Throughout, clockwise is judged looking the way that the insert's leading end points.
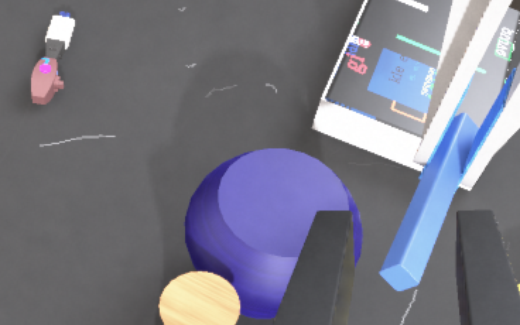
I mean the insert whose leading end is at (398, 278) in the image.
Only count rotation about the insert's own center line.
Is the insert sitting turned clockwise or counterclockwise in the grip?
counterclockwise
